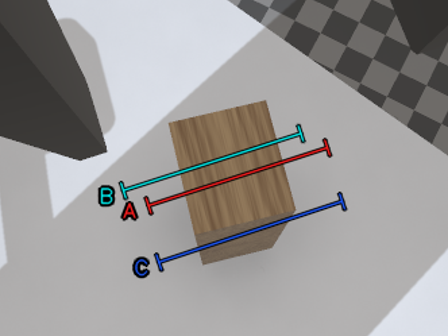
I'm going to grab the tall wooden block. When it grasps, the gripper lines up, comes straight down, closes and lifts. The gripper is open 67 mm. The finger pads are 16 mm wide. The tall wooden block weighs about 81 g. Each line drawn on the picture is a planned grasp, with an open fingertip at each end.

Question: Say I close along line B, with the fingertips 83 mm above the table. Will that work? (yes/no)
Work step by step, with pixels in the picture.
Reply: Open fingertips: (123, 190) and (300, 133)
Way in: clear.
The fingers overlap it by 26 mm from their tips.
Width at the pads: 33 mm
Once gripped, the pads press on it head-on.
Weight: about 81 g
Center of mass: (229, 196), 9 mm horizontally from the middle of where it's gripped
The pads can hold that.
Answer: yes
